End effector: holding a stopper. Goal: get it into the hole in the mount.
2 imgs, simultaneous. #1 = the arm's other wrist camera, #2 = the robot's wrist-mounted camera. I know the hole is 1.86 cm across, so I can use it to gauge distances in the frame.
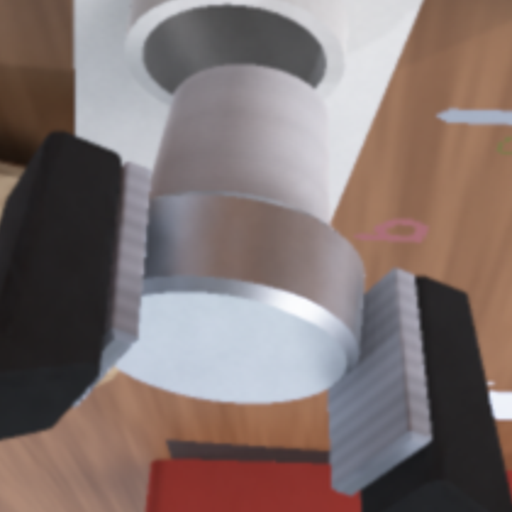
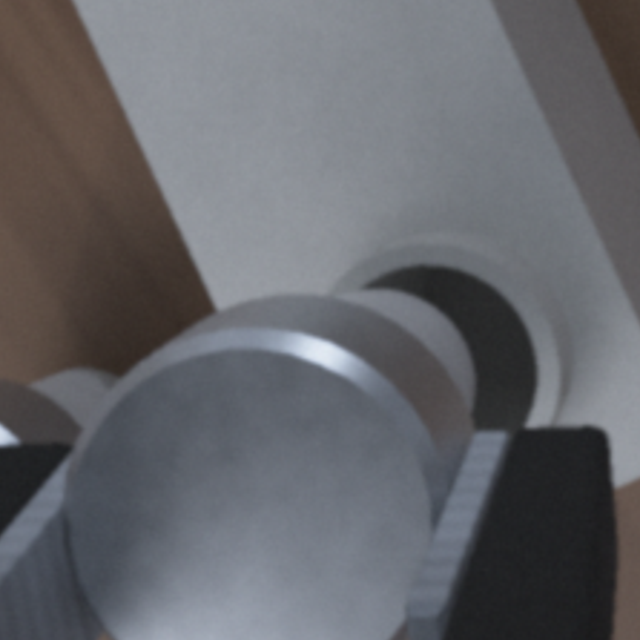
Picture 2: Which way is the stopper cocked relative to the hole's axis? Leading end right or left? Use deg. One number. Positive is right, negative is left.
-4
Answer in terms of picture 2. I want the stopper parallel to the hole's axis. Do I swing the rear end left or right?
Left
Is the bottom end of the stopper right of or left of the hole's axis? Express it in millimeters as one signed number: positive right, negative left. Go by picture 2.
-3
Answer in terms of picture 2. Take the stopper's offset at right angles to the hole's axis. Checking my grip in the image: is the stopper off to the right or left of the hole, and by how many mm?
Left, 3 mm
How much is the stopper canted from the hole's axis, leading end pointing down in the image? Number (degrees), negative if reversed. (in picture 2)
-1
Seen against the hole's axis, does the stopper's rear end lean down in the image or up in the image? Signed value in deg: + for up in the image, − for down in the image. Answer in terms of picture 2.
-1
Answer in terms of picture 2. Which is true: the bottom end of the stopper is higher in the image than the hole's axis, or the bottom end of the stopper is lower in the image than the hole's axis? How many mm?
Higher, 1 mm
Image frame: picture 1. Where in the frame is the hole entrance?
(233, 62)
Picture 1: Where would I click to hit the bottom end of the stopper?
(249, 114)
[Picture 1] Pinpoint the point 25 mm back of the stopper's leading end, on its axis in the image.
(219, 341)
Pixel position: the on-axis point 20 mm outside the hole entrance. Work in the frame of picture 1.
(217, 240)
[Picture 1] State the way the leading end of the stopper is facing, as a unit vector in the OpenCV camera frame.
[0.15, -0.88, 0.46]
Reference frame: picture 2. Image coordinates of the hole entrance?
(429, 373)
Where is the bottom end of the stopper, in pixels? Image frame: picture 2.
(377, 384)
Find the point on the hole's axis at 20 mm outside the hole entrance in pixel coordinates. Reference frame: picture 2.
(335, 460)
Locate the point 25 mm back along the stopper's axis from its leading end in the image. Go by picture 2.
(257, 517)
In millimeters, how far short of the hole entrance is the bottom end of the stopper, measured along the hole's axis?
5 mm
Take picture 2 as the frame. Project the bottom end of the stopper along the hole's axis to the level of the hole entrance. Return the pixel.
(399, 366)
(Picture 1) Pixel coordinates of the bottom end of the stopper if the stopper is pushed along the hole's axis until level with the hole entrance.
(253, 73)
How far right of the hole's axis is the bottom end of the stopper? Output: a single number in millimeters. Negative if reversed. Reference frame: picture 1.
2
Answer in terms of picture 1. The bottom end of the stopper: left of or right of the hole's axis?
Right
